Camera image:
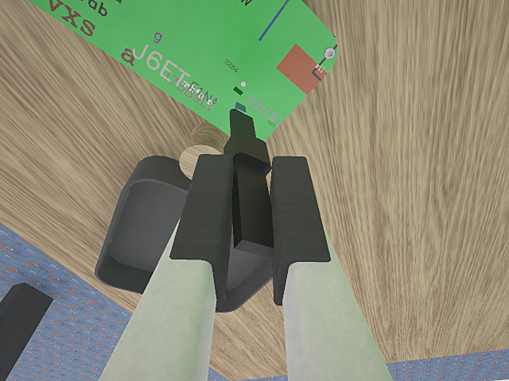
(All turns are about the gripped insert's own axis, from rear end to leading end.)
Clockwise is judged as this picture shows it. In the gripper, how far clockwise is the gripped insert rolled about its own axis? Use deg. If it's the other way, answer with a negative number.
30.3
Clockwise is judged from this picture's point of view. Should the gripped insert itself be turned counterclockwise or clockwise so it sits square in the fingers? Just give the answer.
counterclockwise
